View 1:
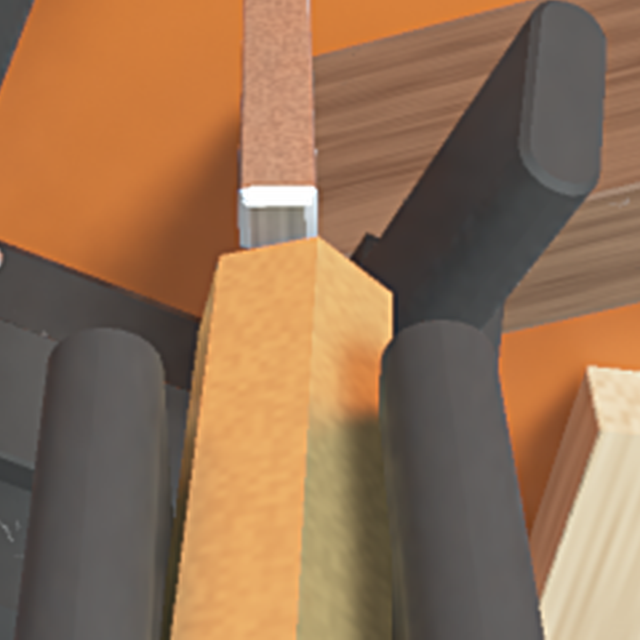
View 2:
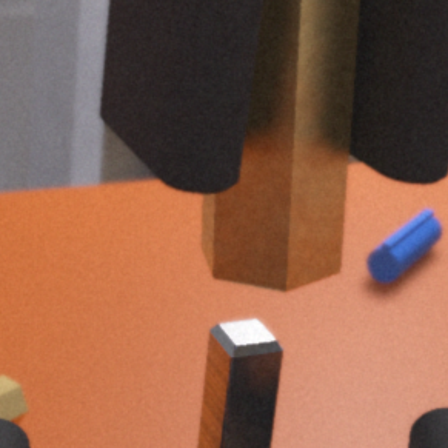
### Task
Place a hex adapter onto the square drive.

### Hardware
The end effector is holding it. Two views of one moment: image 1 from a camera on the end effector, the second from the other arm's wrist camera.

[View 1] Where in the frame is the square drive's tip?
(277, 226)
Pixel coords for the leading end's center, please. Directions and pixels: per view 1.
(294, 309)
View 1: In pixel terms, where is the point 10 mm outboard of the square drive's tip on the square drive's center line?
(278, 315)
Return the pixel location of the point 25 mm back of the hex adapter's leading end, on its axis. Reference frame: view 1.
(275, 581)
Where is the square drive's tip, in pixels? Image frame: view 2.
(247, 332)
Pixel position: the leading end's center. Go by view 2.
(269, 262)
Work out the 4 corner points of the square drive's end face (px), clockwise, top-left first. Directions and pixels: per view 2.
(215, 323), (258, 318), (279, 341), (234, 347)
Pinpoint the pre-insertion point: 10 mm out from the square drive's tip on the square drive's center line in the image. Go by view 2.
(256, 247)
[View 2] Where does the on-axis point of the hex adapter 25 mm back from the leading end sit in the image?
(280, 27)
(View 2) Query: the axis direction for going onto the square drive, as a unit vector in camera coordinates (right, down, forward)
[-0.09, 0.95, 0.29]
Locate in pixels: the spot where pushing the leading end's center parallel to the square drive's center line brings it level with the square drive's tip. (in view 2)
(260, 334)
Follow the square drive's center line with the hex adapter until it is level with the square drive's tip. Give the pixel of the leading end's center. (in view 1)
(293, 233)
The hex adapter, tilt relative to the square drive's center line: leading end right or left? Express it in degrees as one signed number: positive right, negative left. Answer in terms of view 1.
+3.4
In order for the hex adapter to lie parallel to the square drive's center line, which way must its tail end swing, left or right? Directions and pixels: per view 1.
right
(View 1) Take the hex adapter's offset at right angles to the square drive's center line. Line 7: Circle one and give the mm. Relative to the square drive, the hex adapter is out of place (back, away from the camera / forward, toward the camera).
Back, away from the camera, 1 mm
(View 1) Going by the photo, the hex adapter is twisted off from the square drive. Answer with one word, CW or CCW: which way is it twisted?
CW
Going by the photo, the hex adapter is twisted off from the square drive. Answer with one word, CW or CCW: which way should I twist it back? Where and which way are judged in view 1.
CCW
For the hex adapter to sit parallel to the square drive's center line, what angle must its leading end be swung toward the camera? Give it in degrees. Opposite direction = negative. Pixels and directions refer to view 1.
+1.8
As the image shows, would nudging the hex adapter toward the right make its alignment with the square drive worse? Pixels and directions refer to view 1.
Yes
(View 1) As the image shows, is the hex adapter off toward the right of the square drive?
Yes
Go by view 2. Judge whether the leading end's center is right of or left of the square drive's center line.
right
